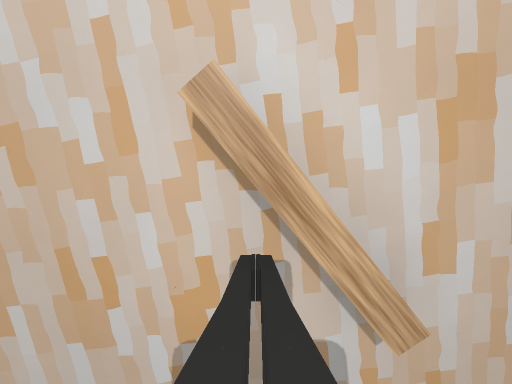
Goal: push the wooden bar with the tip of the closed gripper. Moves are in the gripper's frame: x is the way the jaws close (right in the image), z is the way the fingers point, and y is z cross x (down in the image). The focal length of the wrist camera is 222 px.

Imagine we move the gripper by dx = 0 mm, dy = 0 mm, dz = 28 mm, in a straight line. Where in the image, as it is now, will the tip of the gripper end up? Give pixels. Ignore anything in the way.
(255, 248)

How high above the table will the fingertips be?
-6 mm

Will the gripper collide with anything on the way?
Yes.

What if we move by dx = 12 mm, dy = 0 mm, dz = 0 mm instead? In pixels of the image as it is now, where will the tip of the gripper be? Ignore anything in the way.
(277, 268)
